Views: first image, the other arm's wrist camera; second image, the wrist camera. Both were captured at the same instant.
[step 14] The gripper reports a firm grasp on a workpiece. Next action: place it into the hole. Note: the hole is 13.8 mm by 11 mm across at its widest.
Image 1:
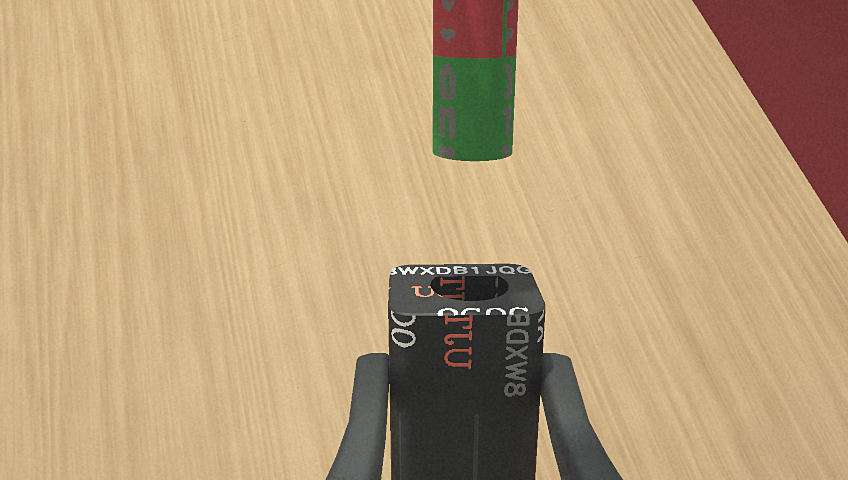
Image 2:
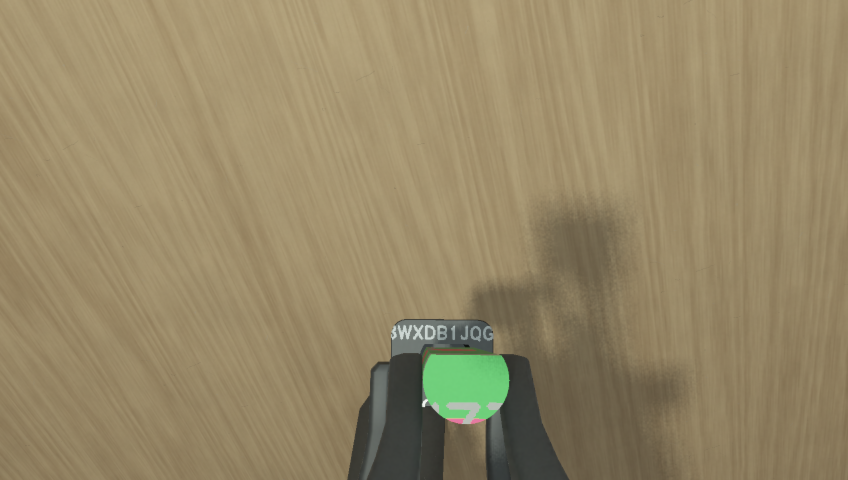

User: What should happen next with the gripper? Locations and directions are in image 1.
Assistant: It's lined up and straight, so slide it straight in.
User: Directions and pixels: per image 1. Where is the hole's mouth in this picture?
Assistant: [469, 284]
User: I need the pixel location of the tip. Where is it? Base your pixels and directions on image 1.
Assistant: [472, 152]
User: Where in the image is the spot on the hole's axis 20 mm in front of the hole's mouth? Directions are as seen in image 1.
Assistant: [471, 174]
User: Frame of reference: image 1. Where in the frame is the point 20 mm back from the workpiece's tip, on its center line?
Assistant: [475, 26]
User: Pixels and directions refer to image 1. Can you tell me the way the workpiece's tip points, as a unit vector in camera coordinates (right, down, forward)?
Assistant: [0.00, 0.94, 0.33]
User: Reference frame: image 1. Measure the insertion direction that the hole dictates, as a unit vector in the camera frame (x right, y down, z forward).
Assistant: [0.00, 0.94, 0.33]
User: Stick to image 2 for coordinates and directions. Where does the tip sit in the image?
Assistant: [450, 364]
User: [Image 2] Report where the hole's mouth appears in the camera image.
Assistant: [446, 360]
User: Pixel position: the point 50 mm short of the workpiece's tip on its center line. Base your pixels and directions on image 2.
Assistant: [464, 378]
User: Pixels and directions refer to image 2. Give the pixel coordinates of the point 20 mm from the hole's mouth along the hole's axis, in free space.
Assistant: [449, 363]
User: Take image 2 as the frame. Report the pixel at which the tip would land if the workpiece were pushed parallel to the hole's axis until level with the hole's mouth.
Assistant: [446, 360]
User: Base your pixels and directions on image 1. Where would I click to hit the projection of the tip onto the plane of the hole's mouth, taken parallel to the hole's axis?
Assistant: [469, 284]
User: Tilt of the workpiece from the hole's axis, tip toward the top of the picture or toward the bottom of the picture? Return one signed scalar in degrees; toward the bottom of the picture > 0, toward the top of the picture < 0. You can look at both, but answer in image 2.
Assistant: 0
